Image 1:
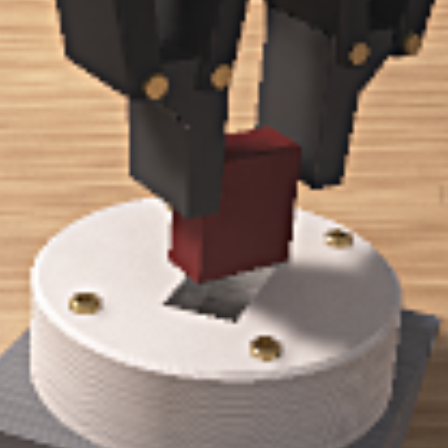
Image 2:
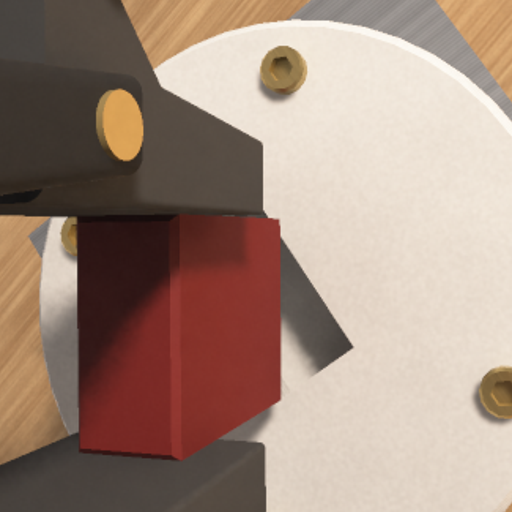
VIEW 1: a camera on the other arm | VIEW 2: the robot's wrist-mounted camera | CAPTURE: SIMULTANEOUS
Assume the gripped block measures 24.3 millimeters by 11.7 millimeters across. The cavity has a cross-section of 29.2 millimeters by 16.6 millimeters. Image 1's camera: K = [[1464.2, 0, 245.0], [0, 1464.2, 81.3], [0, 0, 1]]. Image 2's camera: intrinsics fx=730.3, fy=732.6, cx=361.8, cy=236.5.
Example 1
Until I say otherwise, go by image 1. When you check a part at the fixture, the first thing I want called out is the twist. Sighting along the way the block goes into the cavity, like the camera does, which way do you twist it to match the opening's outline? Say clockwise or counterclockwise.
counterclockwise
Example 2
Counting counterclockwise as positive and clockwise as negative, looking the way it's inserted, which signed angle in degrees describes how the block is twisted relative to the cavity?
-35°
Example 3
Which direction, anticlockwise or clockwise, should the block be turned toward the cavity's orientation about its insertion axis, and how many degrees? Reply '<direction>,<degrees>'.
anticlockwise,35
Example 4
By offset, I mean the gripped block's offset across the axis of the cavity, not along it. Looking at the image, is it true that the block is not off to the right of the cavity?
No
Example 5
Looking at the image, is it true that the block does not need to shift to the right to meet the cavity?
Yes
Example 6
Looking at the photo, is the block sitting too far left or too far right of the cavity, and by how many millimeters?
Too far right, 1.1 mm
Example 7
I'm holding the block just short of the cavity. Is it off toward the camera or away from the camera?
It's off away from the camera.
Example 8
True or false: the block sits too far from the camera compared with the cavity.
True
